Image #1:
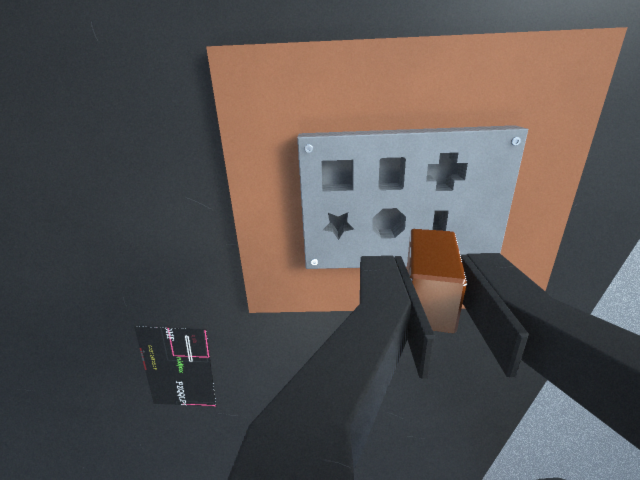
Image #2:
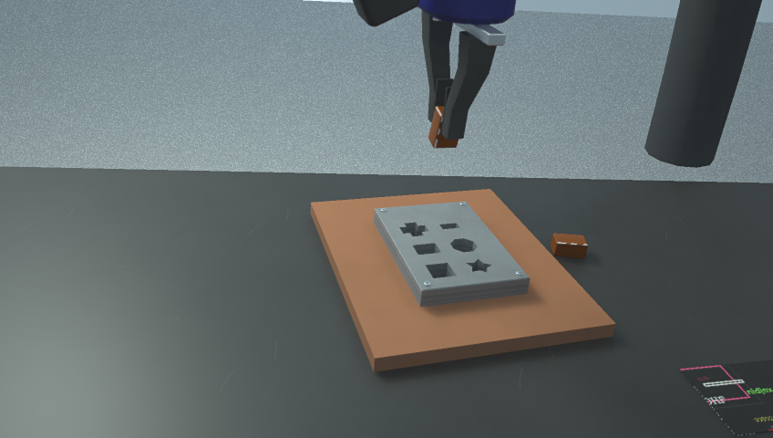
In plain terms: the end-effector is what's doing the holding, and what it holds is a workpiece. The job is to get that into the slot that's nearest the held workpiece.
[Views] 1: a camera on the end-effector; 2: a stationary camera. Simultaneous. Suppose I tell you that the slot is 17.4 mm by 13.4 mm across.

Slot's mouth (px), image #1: (391,174)
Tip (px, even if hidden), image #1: (429,253)
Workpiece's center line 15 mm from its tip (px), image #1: (432,282)
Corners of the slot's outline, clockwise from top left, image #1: (379,157), (406,157), (403,189), (378,190)
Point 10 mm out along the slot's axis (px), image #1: (395,179)
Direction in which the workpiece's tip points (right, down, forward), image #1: [0.24, -0.46, 0.85]
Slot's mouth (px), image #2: (426,248)
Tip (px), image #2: (442,143)
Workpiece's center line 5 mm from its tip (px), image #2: (443,136)
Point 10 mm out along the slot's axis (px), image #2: (428,236)
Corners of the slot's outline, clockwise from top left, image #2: (412,245), (435,242), (441,252), (418,254)
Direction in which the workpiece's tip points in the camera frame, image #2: [-0.16, 0.74, 0.65]
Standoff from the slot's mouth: 82 mm
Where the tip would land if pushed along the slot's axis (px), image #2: (430,251)
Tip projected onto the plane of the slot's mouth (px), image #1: (384,176)
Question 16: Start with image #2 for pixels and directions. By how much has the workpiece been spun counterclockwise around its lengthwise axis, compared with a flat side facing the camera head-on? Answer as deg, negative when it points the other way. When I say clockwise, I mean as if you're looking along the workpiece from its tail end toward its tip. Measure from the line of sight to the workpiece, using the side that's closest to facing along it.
+27
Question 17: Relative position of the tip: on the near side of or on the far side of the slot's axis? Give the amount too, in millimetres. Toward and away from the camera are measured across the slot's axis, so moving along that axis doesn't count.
3 mm to the near side
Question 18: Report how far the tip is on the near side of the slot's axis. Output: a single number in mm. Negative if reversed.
+3
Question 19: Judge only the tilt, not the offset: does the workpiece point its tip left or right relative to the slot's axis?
Left
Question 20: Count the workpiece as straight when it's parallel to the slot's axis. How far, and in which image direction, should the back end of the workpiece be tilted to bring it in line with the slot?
7° to the left
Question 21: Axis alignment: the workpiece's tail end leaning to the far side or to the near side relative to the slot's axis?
Near side
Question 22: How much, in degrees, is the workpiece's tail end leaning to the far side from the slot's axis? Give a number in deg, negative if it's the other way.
-11
